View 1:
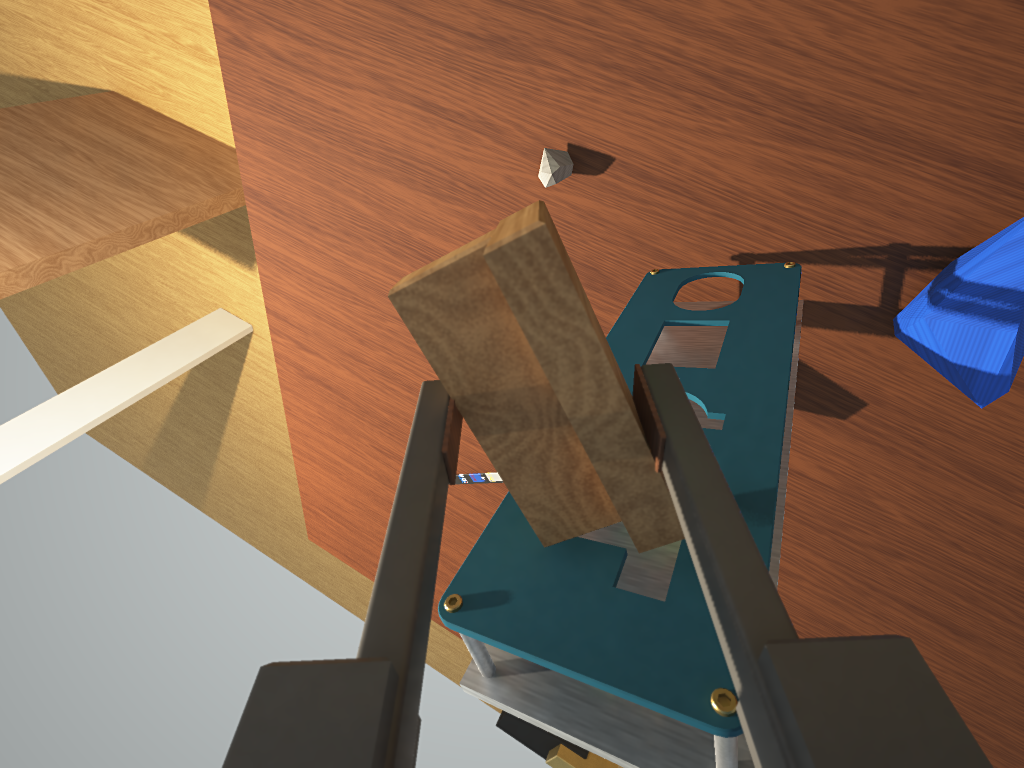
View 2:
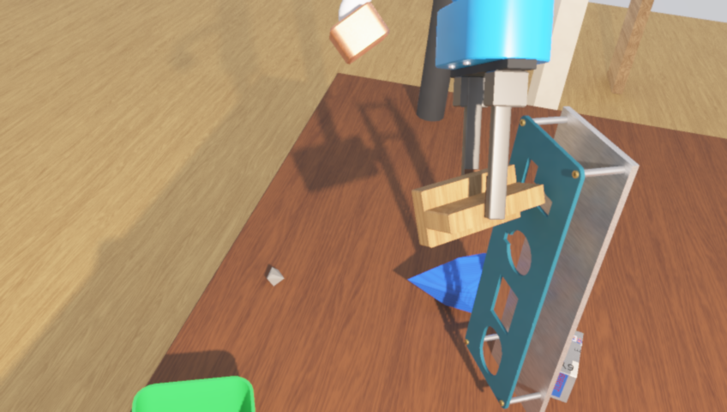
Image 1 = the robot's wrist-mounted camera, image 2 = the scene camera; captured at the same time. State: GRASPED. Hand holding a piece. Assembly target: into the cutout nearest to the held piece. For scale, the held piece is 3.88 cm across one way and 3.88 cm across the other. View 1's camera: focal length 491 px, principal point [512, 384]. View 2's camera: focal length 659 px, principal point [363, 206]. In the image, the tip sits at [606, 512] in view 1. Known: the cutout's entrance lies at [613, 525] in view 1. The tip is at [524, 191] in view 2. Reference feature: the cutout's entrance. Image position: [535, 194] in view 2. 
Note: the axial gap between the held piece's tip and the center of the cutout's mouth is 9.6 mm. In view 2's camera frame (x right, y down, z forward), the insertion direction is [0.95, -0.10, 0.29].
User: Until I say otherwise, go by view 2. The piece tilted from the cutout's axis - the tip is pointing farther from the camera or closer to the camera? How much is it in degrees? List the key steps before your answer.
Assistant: If it were straight, the piece would be seen about 59° from end-on
It's seen about 48° from end-on
Its back end leans 59 - 48 = 11° closer to the camera, so its tip points farther from the camera
Final answer: Farther, 11°
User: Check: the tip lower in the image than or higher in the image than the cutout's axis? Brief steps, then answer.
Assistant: Tip at [524, 191], cutout at [535, 194]
Gap along the axis ≈ 9.6 mm
Pushed straight in, it lands at [536, 190]
Its miss has a component of 4.1 px up in the image
Scale that way ≈ 1.39 px/mm
Offset = 4.1 / 1.39 = 2.9 mm
Final answer: Higher
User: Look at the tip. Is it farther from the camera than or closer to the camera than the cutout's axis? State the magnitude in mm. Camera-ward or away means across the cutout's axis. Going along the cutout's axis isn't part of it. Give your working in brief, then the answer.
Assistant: View 2: tip at [524, 191], cutout at [535, 194]
View 1: tip at [606, 512], cutout at [613, 525]
Let g be the gap along the axis, d the offset away from view 2's camera, and s the offset downward in view 2
s ≈ -3.0 mm
In view 2 it looks 7.2 mm out along the axis: 0.85 g + 0.52 d = 7.2
In view 1 it looks -1.3 mm across the axis (right is positive): 0.98 d - 0.18 s = -1.3
Solving: g = 9.6 mm, d = -1.9 mm
Final answer: Closer, 1.9 mm
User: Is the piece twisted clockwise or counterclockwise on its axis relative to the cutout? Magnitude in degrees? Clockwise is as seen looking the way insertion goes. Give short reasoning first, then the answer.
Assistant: Across its tip, its midline runs from [521, 166] to [527, 216]
Matched to the cutout, that would run from [530, 169] to [518, 212]
So it's rolled about 27° counterclockwise
Final answer: Counterclockwise, 27°
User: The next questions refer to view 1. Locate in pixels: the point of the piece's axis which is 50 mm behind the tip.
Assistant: [530, 369]
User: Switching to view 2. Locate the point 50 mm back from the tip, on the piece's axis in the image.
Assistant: [471, 208]
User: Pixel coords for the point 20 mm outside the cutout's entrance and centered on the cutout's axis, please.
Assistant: [511, 197]
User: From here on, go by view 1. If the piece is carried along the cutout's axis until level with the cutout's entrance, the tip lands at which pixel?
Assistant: [611, 534]
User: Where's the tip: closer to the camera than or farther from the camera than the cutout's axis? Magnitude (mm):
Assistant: Closer, 3.3 mm
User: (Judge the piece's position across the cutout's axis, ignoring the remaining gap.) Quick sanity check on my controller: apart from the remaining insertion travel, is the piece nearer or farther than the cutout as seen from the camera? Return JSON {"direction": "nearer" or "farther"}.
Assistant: {"direction": "nearer"}
